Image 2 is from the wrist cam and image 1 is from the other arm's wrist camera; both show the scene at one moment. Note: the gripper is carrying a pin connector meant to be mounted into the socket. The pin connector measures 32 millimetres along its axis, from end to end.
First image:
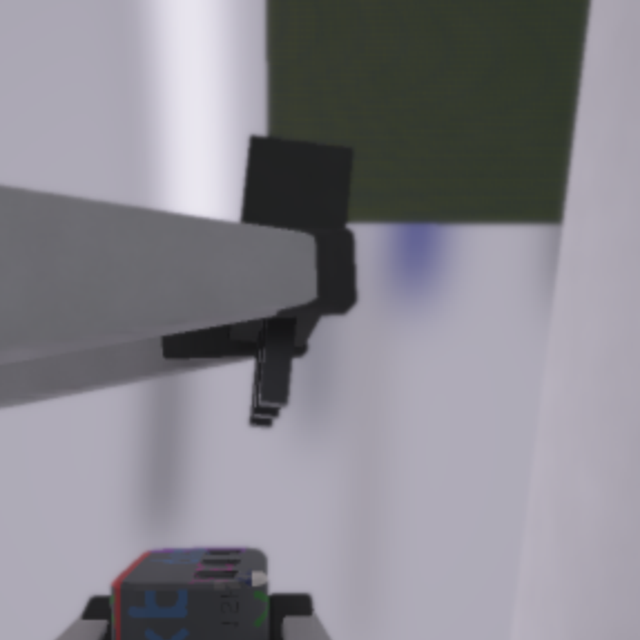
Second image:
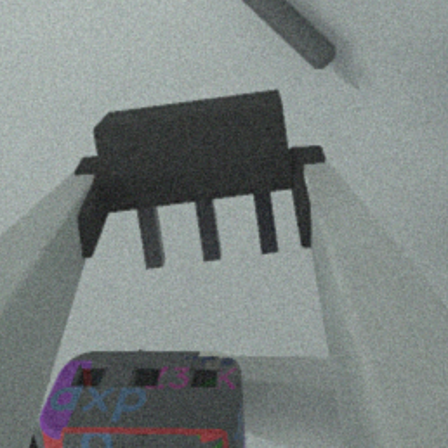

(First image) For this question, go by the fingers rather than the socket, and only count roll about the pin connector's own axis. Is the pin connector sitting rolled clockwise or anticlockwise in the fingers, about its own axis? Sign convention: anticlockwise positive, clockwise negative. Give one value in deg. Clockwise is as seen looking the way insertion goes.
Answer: 0

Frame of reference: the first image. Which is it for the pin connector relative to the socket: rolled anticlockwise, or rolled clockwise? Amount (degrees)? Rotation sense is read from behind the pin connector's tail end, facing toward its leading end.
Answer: 4 degrees anticlockwise

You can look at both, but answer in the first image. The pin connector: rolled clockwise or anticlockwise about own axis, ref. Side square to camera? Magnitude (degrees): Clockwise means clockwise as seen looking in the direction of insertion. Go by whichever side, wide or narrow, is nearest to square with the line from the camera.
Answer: 4 degrees anticlockwise

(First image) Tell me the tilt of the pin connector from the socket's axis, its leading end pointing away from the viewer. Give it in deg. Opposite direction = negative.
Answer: -5

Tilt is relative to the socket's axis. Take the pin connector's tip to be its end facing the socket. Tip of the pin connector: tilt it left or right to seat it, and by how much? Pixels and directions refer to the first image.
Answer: Right by 6°

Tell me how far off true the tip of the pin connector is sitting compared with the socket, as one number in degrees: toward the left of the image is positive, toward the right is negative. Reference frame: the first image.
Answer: 6°

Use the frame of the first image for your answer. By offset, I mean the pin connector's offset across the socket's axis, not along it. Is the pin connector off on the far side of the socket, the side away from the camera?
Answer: No

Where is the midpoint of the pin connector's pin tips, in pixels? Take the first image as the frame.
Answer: (266, 416)

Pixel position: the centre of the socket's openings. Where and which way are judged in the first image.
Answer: (220, 562)

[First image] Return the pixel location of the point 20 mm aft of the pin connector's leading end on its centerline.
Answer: (279, 280)

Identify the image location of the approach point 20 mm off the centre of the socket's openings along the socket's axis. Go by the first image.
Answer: (218, 436)

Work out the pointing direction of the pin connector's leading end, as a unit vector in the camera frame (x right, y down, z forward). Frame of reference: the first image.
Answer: [-0.10, 0.99, -0.12]

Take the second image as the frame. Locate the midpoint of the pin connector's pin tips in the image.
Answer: (212, 256)

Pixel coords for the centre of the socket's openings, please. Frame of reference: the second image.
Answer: (146, 374)

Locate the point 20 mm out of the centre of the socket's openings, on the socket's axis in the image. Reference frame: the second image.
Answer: (138, 290)

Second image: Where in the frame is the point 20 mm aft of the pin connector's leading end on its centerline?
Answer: (198, 165)

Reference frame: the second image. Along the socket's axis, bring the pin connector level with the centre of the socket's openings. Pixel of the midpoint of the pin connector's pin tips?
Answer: (218, 348)

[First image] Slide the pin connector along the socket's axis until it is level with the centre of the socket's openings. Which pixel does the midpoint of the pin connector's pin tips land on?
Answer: (268, 576)

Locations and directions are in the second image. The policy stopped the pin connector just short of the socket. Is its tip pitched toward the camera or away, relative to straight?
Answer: Its tip is pitched toward the camera.

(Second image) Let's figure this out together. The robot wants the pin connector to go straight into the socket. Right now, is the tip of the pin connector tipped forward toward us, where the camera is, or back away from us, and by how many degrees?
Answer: Forward toward us, 7 degrees.
